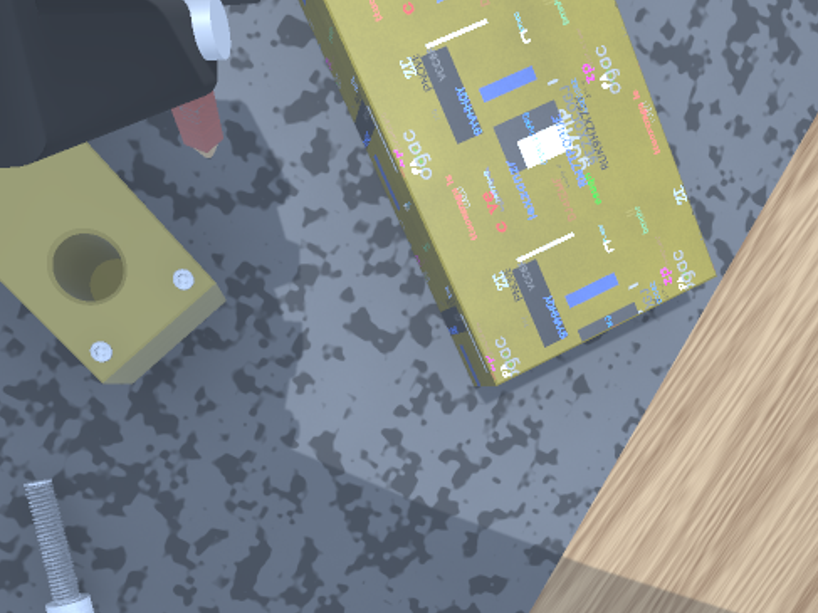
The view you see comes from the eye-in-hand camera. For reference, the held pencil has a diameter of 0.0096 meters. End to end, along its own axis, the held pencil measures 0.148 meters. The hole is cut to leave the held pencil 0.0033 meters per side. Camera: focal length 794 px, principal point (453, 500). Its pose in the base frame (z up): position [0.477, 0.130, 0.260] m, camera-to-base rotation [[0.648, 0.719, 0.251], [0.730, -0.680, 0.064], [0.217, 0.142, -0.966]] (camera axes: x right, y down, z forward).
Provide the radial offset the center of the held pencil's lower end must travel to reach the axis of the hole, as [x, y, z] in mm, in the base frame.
[-0.9, -39.6, 0.0]
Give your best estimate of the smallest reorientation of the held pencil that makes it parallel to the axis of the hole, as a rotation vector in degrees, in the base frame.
[0, 0, 0]
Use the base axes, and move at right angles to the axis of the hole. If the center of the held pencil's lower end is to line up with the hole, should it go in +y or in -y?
-y
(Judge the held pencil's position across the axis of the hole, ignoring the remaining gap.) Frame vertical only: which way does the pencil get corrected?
Toward the bottom
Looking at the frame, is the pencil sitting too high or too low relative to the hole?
Too high
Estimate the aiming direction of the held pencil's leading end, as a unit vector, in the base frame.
[0.00, 0.00, -1.00]
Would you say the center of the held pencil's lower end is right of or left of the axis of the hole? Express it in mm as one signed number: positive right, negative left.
30.2
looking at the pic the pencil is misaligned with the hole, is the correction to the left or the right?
to the left
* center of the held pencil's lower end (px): (209, 157)
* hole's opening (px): (87, 267)
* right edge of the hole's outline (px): (122, 268)
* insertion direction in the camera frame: [-0.22, -0.14, 0.97]
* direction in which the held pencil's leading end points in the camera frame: [-0.22, -0.14, 0.97]
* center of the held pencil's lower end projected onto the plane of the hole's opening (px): (211, 164)
